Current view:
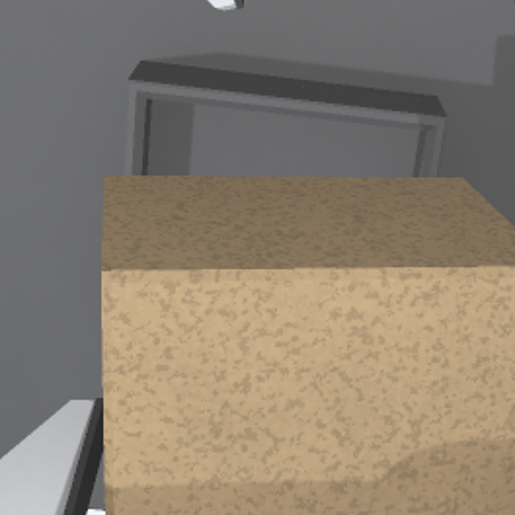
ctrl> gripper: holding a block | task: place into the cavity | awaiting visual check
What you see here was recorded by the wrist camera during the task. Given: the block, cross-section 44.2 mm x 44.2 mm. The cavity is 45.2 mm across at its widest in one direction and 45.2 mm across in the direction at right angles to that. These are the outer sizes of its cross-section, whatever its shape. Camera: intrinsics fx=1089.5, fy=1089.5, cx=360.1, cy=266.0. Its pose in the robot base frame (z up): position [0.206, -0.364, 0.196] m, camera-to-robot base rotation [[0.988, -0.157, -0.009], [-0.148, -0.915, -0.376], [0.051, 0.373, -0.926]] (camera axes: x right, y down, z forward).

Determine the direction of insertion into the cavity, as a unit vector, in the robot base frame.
[0.00, 0.00, -1.00]

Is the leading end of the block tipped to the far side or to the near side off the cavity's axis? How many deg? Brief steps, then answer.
Leading end at x=281, y=338
30 mm back along its center line: x=321, y=457
If it were straight, that would be at x=276, y=463
The difference has a component of 6.3 px to the near side
At about 8.26 px/mm, that's 6.3 / 8.26 = 0.8 mm
Its back end leans asin(0.8 / 30) = 2° that way, so its leading end points to the far side
So: far side, 2°

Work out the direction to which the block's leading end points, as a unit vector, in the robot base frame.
[-0.16, 0.01, -0.99]

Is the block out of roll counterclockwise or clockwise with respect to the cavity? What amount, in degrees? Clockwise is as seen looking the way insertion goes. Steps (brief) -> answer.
Across its leading end, its midline runs from x=113, y=343 to x=438, y=335
Matched to the cavity, that would run from x=114, y=333 to x=437, y=343
So it's rolled about 4° counterclockwise
So: counterclockwise, 4°

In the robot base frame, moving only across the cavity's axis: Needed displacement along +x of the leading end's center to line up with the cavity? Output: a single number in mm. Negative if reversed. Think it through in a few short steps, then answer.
Move right ≈ -1.8 mm, along [0.97, -0.22, 0.00]
Move to the far side ≈ 3.8 mm, along [-0.22, -0.97, 0.00]
x: -1.8 × 0.97 + 3.8 × -0.22 = -2.6 mm
So: -2.6

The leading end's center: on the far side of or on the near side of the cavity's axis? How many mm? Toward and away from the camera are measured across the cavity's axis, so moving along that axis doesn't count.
near side, 3.8 mm

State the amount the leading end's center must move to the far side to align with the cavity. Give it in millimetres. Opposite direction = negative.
3.8

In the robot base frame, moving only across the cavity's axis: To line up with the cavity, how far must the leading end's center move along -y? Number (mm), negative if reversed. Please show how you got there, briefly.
Move right ≈ -1.8 mm, along [0.97, -0.22, 0.00]
Move to the far side ≈ 3.8 mm, along [-0.22, -0.97, 0.00]
y: -1.8 × -0.22 + 3.8 × -0.97 = -3.3 mm
So: 3.3

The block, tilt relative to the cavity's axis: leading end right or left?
left

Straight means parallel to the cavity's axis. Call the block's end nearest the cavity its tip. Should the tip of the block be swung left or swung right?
It should be swung right.

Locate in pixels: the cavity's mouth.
x=273, y=248

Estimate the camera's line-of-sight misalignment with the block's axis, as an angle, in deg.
26°

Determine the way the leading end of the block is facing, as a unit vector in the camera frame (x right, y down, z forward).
[-0.21, -0.35, 0.91]

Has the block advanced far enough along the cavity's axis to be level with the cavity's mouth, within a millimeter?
no

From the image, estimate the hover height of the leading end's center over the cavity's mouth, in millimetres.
42.3 mm

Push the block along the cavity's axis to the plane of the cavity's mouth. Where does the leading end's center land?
x=285, y=228
